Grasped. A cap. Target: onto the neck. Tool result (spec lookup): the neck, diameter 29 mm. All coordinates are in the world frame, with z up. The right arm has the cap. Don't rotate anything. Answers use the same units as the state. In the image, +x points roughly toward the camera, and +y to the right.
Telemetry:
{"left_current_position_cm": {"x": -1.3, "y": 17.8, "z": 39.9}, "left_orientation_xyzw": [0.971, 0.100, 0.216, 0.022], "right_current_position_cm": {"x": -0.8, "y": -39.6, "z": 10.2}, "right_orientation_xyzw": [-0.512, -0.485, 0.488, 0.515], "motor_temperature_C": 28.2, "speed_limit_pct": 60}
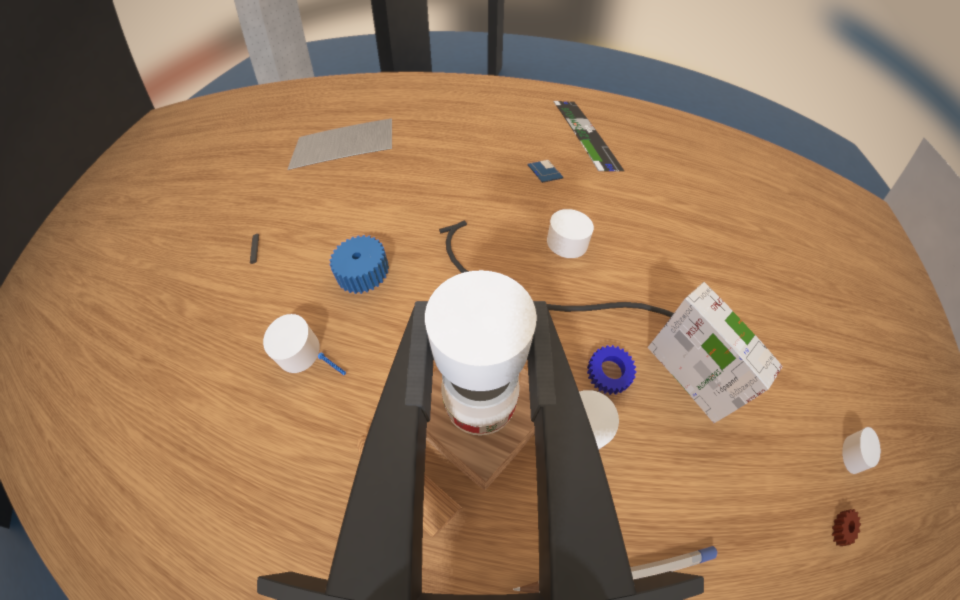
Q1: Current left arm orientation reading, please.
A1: [0.971, 0.100, 0.216, 0.022]
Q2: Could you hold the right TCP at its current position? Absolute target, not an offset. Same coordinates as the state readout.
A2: {"x": -0.8, "y": -39.6, "z": 10.2}
